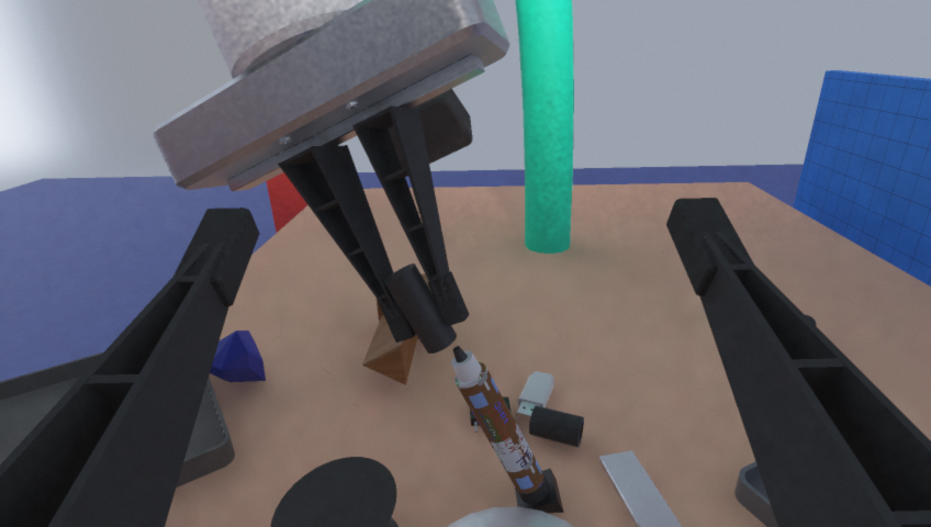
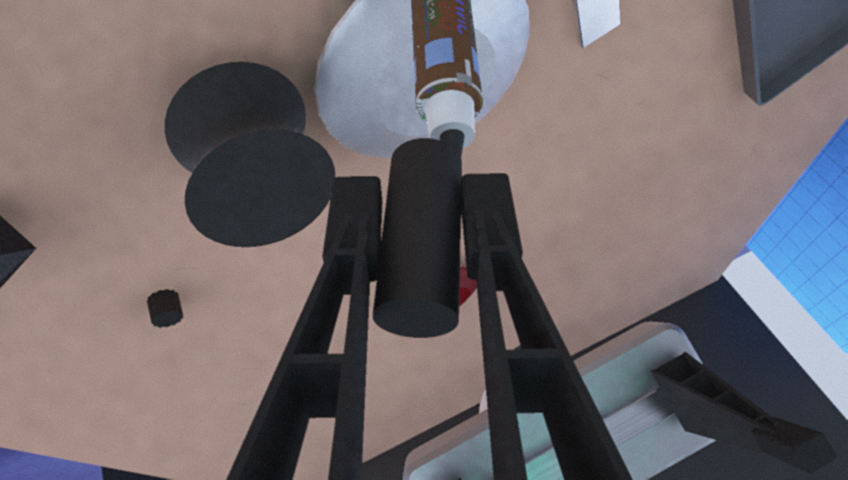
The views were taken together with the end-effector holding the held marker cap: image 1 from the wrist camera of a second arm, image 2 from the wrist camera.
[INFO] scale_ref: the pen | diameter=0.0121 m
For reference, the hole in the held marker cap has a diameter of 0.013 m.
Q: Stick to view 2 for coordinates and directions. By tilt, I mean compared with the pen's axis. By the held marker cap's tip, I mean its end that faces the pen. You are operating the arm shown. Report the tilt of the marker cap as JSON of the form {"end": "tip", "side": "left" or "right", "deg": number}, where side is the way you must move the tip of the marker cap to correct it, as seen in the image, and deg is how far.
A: {"end": "tip", "side": "left", "deg": 5}
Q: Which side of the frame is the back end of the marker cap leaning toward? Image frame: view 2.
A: Left
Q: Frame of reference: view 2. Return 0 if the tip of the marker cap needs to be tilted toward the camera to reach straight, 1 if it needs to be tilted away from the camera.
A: 0
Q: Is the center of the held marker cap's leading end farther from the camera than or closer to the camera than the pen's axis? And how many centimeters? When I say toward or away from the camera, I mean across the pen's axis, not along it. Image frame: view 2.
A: Closer, 0.31 cm
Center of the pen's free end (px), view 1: (456, 348)
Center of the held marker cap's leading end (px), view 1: (442, 343)
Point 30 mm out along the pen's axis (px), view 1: (427, 296)
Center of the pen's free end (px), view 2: (453, 157)
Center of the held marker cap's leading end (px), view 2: (426, 162)
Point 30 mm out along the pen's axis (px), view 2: (463, 275)
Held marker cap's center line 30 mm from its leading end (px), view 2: (418, 276)
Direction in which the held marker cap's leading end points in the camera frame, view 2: [0.05, -0.82, 0.57]
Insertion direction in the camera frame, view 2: [-0.04, -0.89, 0.46]
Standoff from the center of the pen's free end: 0.30 cm
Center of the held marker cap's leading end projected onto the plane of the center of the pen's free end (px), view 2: (425, 151)
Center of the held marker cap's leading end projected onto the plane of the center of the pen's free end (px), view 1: (445, 348)
